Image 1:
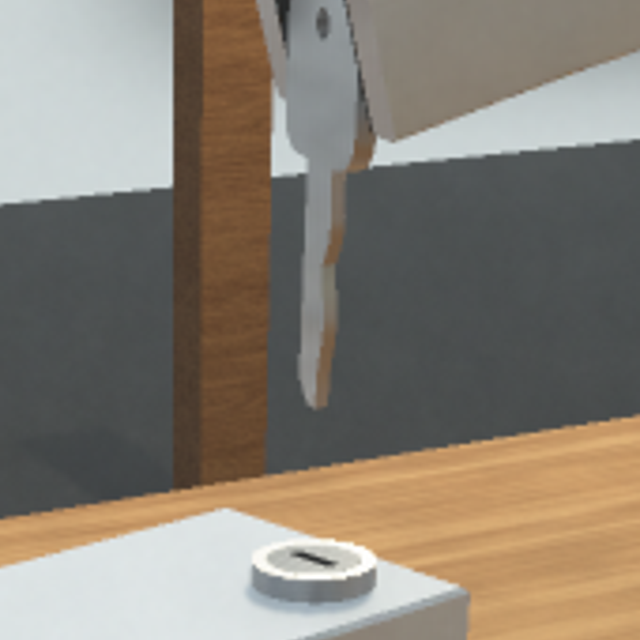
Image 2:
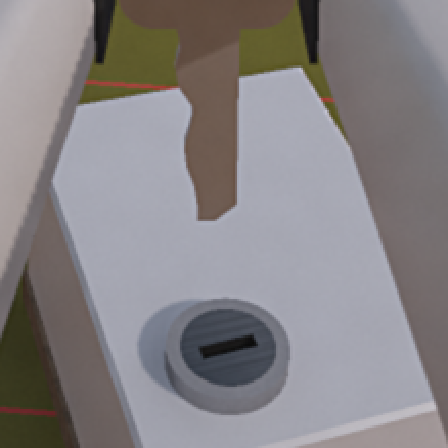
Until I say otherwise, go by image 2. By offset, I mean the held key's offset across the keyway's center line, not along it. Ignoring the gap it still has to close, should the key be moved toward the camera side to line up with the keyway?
Yes
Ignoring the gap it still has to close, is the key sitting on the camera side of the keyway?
No
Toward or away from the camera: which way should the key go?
Toward the camera
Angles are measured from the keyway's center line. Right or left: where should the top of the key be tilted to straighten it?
right
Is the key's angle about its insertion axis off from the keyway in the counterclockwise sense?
No.
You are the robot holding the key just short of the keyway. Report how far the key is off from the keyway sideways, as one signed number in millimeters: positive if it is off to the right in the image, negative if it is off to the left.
-5 mm
